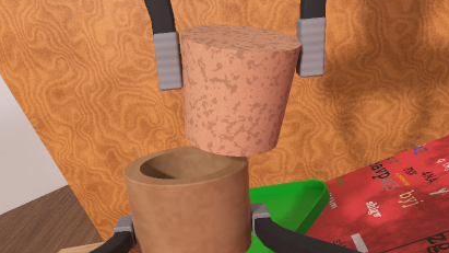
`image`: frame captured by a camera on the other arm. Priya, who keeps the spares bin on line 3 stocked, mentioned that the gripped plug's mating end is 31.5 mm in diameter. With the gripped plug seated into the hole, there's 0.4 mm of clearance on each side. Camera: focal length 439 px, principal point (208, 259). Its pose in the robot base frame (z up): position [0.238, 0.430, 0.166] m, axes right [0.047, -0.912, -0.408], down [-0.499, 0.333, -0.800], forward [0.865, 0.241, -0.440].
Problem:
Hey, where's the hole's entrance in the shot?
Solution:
(185, 163)
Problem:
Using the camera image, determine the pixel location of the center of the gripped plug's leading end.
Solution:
(231, 136)
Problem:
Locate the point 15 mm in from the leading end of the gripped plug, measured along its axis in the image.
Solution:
(236, 87)
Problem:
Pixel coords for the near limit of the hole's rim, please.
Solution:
(184, 178)
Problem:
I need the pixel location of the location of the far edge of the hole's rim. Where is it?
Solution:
(186, 150)
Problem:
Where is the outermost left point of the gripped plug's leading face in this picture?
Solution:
(184, 134)
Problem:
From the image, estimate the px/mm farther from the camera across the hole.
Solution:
0.9
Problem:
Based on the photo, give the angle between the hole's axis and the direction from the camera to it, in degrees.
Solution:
73
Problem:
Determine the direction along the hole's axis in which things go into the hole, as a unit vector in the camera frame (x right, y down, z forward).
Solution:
[0.09, 0.86, 0.49]
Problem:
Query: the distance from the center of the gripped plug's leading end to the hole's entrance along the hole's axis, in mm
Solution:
10.0
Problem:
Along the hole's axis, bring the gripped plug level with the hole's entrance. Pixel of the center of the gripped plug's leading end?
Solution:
(233, 167)
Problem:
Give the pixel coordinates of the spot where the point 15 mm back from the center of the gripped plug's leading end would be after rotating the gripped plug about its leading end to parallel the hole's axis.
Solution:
(228, 86)
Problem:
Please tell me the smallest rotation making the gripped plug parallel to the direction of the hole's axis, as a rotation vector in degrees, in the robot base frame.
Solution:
[-9, 7, 2]
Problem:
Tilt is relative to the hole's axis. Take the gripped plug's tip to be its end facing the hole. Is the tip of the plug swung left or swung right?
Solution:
It's swung left.
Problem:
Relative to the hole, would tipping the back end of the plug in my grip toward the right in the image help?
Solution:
No
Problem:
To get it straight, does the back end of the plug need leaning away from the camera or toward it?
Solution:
Away from the camera
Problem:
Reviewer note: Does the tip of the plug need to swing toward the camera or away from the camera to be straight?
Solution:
The tip needs to swing 8° toward the camera.
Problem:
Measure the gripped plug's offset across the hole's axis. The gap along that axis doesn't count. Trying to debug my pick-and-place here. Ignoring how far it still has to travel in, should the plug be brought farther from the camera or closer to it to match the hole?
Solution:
Farther
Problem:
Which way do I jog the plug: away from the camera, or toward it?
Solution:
away
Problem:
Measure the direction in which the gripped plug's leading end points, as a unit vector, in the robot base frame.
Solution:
[0.13, 0.47, -0.87]
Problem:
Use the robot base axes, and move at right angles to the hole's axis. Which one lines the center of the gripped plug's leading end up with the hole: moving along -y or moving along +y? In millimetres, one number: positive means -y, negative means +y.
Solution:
-15.6
